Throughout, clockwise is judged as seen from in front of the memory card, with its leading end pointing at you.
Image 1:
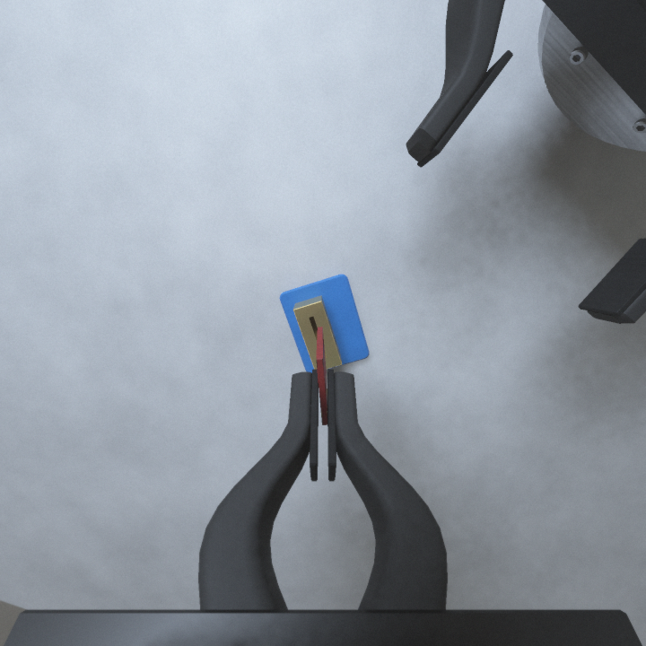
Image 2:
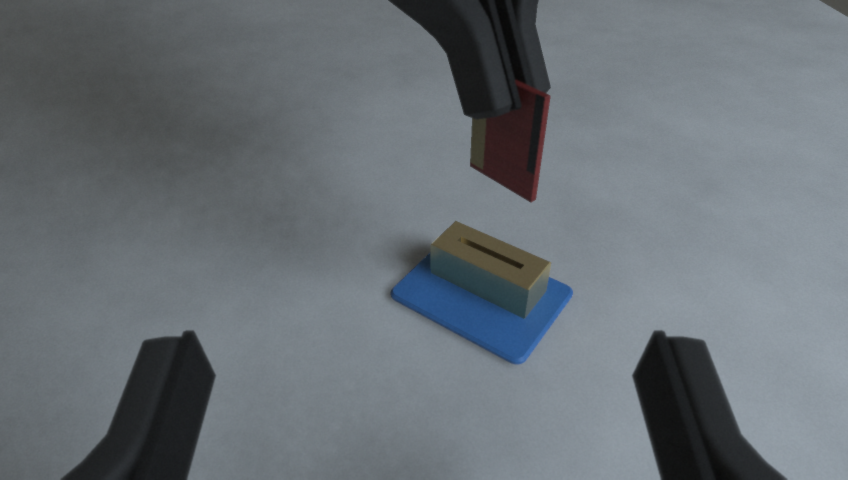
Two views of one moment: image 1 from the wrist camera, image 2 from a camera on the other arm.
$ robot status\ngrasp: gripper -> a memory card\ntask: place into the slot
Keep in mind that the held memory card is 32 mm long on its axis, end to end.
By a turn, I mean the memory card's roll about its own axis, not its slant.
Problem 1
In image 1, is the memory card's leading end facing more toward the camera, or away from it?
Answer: Away
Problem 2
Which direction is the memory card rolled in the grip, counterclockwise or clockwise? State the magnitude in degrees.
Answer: 4° clockwise
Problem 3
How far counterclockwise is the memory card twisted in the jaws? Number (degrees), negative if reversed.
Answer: -4
